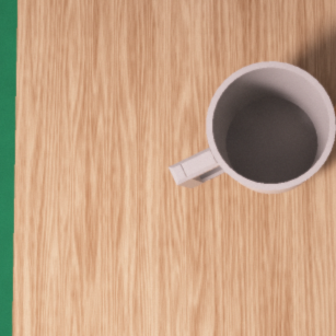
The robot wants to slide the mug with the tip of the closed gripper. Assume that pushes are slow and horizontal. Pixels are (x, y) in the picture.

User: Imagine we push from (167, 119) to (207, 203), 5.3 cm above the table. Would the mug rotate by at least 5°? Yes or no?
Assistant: Yes

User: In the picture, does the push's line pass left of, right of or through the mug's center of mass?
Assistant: Left of it

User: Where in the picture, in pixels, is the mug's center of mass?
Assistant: (262, 141)

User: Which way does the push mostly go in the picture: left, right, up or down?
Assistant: down
